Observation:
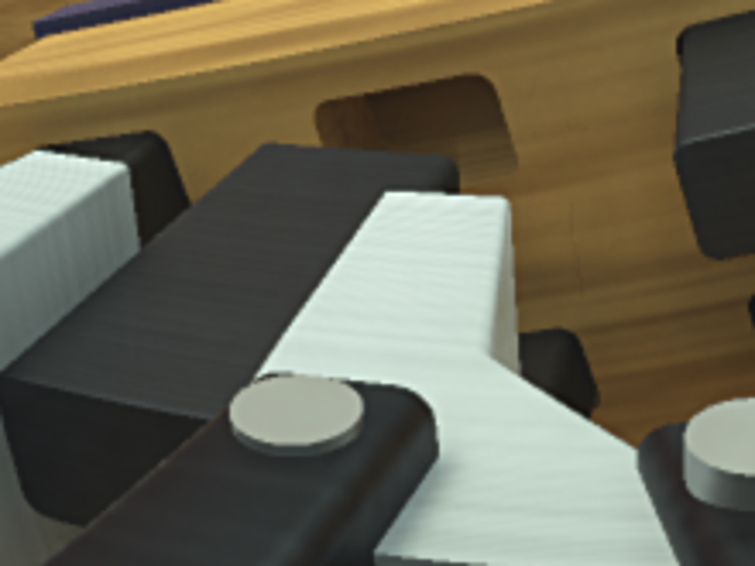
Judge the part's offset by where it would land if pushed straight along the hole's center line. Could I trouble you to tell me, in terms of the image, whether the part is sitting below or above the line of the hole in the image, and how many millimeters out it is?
Above, 1 mm
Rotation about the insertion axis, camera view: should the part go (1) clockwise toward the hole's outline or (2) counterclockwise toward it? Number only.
2
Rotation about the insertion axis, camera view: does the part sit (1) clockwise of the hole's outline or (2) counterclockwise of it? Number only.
1
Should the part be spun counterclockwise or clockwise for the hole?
Counterclockwise
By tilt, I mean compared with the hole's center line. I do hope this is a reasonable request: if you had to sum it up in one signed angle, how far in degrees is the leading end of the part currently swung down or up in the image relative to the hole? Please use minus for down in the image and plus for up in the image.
-3.6°
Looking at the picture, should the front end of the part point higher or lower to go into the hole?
higher
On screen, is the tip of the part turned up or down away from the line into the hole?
down
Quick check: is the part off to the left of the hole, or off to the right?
It's off to the left.
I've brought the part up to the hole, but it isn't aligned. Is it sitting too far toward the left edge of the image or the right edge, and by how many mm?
The left edge, 1 mm
